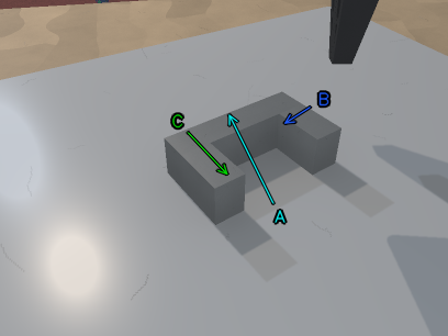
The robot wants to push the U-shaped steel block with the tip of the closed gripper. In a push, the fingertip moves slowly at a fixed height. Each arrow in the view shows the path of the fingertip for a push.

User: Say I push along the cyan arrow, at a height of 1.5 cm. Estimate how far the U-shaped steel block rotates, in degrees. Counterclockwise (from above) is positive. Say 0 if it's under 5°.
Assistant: -32
